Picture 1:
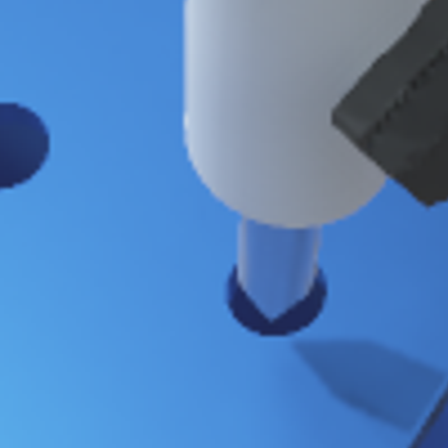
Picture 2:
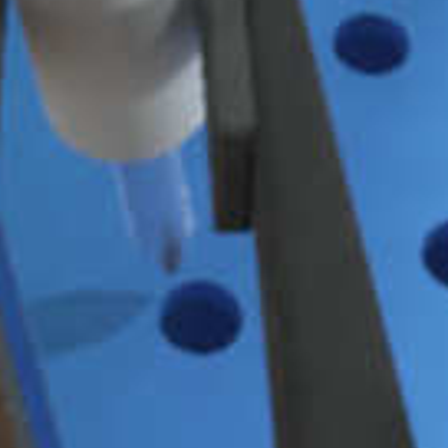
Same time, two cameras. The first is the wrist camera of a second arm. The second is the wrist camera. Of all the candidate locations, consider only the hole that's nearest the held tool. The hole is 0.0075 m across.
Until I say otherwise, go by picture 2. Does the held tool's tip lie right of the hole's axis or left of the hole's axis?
Left
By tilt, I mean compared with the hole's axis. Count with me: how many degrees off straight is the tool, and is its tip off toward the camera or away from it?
4 degrees, away from the camera.
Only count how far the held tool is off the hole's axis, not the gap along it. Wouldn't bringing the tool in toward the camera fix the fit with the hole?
Yes
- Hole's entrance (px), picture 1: (276, 290)
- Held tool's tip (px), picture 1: (271, 314)
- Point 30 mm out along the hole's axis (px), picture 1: (234, 76)
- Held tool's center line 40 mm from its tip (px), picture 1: (302, 47)
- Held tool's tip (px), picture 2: (171, 272)
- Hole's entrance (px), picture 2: (200, 317)
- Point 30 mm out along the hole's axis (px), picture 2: (214, 120)
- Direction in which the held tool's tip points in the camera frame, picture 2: [0.14, 0.57, 0.81]
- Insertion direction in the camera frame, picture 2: [0.00, 0.62, 0.78]
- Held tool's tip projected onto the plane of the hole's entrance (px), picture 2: (170, 292)
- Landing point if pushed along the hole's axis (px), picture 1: (275, 334)
